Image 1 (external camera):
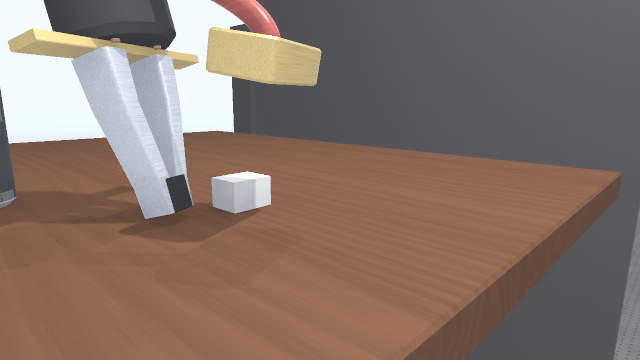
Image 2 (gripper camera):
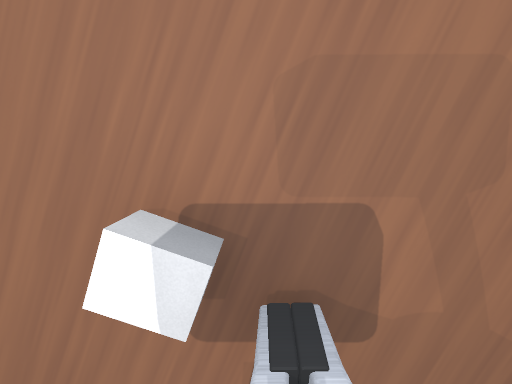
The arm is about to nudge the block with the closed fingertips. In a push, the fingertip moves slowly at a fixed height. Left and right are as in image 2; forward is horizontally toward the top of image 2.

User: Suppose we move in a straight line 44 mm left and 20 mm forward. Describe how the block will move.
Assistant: It slides, and turns clockwise by about 15° (seen from above).

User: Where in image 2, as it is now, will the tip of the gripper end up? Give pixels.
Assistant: [174, 279]

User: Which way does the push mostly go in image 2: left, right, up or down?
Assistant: left

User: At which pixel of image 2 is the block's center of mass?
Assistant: [161, 269]

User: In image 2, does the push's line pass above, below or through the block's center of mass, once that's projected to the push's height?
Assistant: Below it

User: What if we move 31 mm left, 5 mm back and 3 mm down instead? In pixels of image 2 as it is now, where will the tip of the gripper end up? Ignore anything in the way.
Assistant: [212, 331]

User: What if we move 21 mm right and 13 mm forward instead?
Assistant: [345, 296]

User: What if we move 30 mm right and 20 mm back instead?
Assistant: [362, 370]
